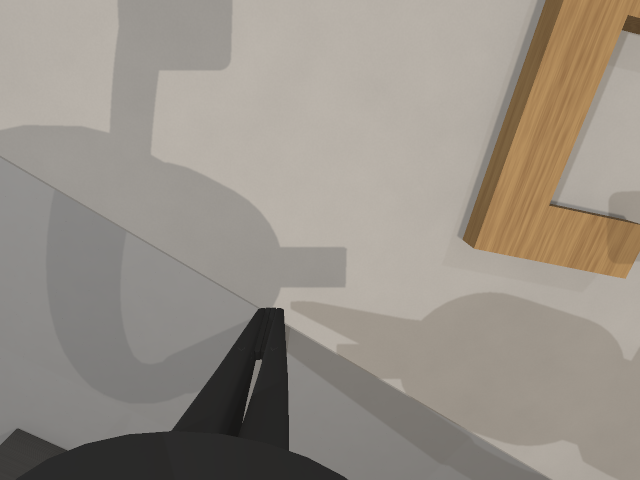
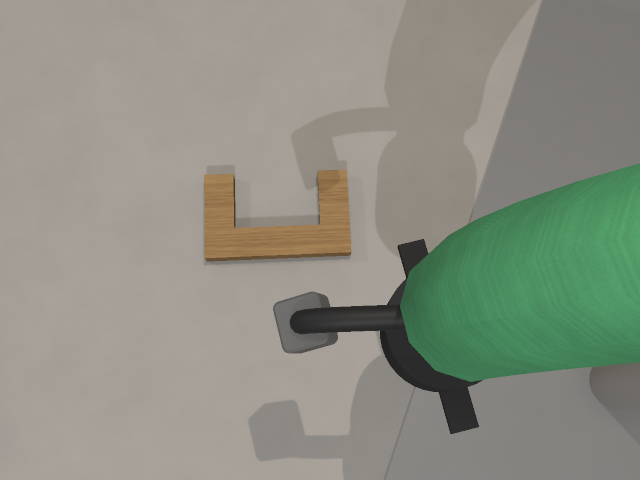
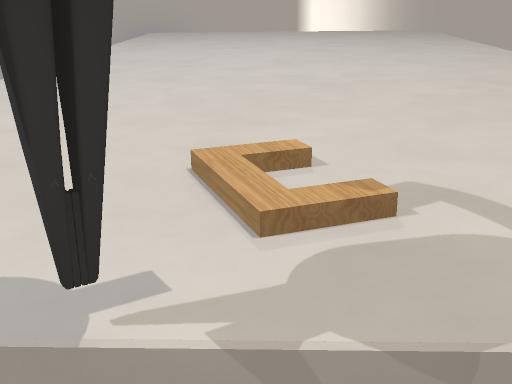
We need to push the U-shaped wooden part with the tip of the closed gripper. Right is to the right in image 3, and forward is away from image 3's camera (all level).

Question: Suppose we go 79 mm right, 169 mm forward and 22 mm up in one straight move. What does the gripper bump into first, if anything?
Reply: Nothing
